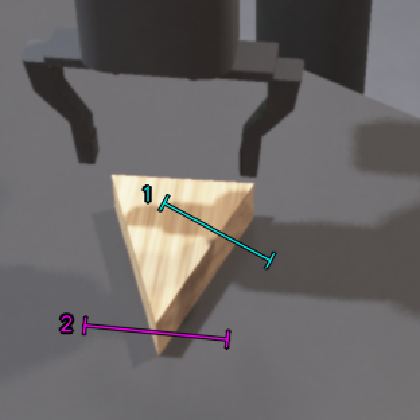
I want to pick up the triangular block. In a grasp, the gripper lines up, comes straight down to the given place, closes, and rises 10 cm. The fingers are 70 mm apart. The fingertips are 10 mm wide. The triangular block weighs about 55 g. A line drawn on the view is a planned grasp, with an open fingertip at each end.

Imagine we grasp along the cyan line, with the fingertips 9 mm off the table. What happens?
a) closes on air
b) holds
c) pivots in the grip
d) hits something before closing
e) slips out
d
